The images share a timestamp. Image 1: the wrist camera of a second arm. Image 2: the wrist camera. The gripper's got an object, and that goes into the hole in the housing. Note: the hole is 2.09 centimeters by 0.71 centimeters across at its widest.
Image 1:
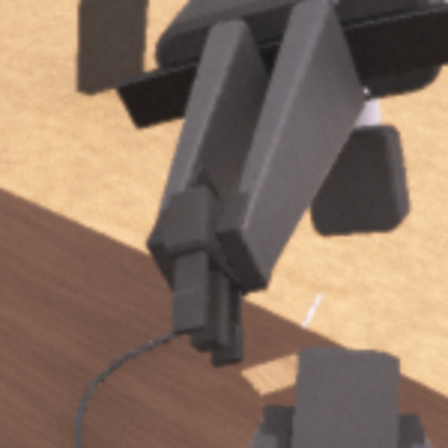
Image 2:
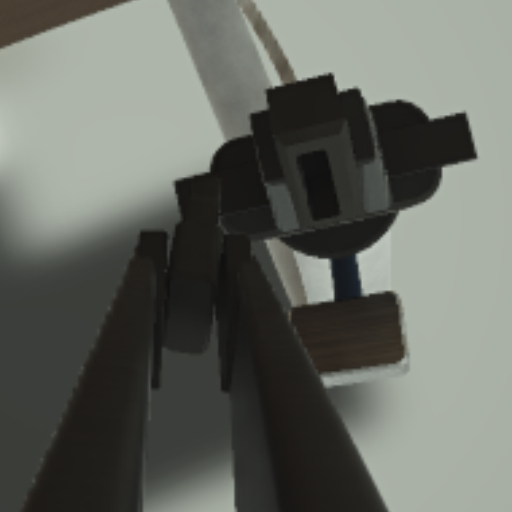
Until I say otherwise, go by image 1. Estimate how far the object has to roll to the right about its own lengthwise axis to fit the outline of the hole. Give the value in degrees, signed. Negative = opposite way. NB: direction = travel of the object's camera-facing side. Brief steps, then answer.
Across its leading end, its midline runs from [194, 350] to [223, 344]
Matched to the hole, that would run from [192, 348] to [225, 347]
So it's rolled about 21° to the left
Answer: +21
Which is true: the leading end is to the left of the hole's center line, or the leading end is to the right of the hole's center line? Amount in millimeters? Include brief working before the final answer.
Leading end at [208, 347], hole at [338, 374]
Gap along the axis ≈ 6.9 mm
Pushed straight in, it lands at [204, 380]
Its miss has a component of 132.3 px to the left
Scale that way ≈ 5.38 px/mm
Offset = 132.3 / 5.38 = 24.6 mm
Answer: 24.6 mm left
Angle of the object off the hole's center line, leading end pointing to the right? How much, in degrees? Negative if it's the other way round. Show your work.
Leading end at [208, 347]
30 mm back along its center line: [211, 221]
If it were straight, that would be at [224, 218]
The difference has a component of 13.7 px to the left
At about 4.68 px/mm, that's 13.7 / 4.68 = 2.9 mm
Its rear end leans asin(2.9 / 30) = 6° that way, so its leading end points to the right
Answer: +6
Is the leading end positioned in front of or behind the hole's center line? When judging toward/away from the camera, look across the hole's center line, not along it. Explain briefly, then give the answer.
Image 1: leading end at [208, 347], hole at [338, 374]
Image 2: leading end at [204, 207], hole at [319, 186]
Let g be the gap along the axis, d the offset away from image 1's camera, and s the offset to the right in image 1
s ≈ -24.6 mm
In image 1 it looks 3.9 mm out along the axis: 0.93 g - 0.36 d - 0.04 s = 3.9
In image 2 it looks -0.4 mm out along the axis: 0.67 g - 0.74 d - 0.07 s = -0.4
Solving: g = 6.5 mm, d = 8.8 mm
Answer: Behind
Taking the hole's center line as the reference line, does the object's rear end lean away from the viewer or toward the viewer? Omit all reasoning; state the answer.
Away
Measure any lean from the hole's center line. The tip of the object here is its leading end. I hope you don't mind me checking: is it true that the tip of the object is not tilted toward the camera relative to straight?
No
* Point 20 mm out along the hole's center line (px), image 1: [342, 277]
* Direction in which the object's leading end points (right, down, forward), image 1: [0.02, 0.92, -0.38]
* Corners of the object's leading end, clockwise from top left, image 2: [192, 174], [223, 177], [215, 238], [187, 235]
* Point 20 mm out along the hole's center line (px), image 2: [331, 250]
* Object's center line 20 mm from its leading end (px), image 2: [194, 275]
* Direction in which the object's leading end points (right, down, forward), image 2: [0.17, -0.68, 0.71]
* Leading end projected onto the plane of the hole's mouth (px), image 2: [204, 187]
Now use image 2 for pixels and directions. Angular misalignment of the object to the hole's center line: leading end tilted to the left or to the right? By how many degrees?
6° right
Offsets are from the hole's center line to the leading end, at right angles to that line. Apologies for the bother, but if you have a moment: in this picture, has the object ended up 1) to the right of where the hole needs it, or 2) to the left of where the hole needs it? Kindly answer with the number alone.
2
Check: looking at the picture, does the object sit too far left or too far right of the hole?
Too far left
